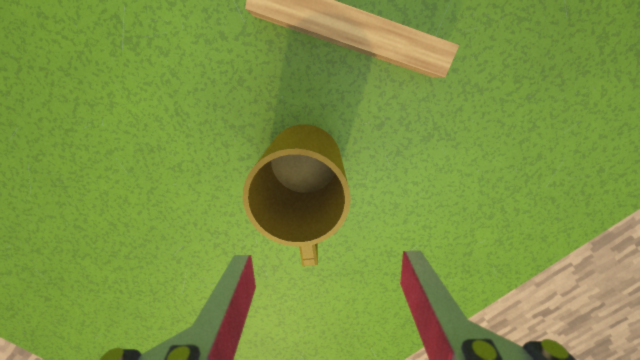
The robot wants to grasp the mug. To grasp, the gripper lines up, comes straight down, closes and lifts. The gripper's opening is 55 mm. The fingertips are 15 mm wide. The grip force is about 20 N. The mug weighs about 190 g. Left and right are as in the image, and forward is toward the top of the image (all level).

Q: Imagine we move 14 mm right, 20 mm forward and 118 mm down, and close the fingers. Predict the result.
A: A finger hits the mug on the way in.

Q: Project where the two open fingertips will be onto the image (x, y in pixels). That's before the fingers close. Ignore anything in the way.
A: (306, 145) and (379, 142)

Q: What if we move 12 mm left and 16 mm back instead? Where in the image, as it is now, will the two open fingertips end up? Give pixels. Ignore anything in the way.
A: (228, 303) and (367, 300)

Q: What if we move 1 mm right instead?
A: (257, 271) and (405, 267)

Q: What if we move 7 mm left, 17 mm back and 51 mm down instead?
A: (264, 234) and (360, 232)

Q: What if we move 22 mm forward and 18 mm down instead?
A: (259, 197) and (395, 193)

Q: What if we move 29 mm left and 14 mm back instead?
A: (184, 299) and (324, 296)

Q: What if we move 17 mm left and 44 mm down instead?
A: (241, 214) and (345, 211)

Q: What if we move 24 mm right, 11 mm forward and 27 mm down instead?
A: (319, 211) and (442, 207)
